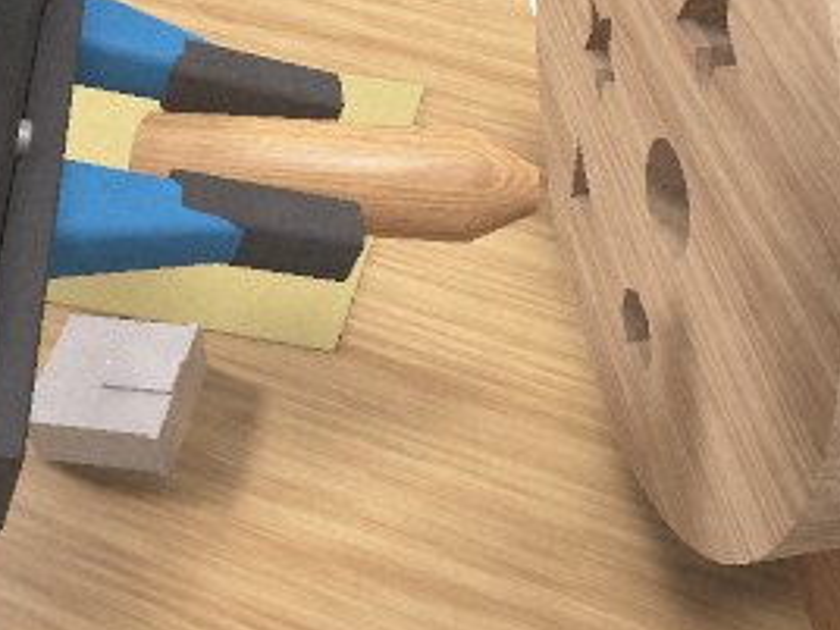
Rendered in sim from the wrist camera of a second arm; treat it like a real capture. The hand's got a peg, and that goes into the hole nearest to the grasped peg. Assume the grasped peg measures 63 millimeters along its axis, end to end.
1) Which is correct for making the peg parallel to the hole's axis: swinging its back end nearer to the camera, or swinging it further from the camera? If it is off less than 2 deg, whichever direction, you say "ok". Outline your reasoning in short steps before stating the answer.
If it were straight, the peg would be seen about 78° from end-on
It's seen about 91° from end-on
Its back end leans 91 - 78 = 13° further from the camera, so its tip points nearer to the camera
=> nearer

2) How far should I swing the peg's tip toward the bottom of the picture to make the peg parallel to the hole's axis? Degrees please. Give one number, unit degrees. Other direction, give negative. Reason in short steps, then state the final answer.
Tip at [539, 190]
50 mm back along its center line: [228, 171]
If it were straight, that would be at [213, 229]
The difference has a component of 58.9 px toward the top of the picture
At about 6.44 px/mm, that's 58.9 / 6.44 = 9.1 mm
Its back end leans asin(9.1 / 50) = 10° that way, so its tip points toward the bottom of the picture
=> -10

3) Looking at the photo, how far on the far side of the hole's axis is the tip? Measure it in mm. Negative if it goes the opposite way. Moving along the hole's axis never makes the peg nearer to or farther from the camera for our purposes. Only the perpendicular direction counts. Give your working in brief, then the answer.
Tip at [539, 190], hole at [666, 198]
Gap along the axis ≈ 21.6 mm
Pushed straight in, it lands at [671, 175]
Its miss has a component of 7.9 px nearer to the camera
Scale that way ≈ 2.1 px/mm
Offset = 7.9 / 2.1 = 3.8 mm
=> -3.8
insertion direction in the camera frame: [0.98, -0.11, 0.14]
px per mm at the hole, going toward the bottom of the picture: 6.2
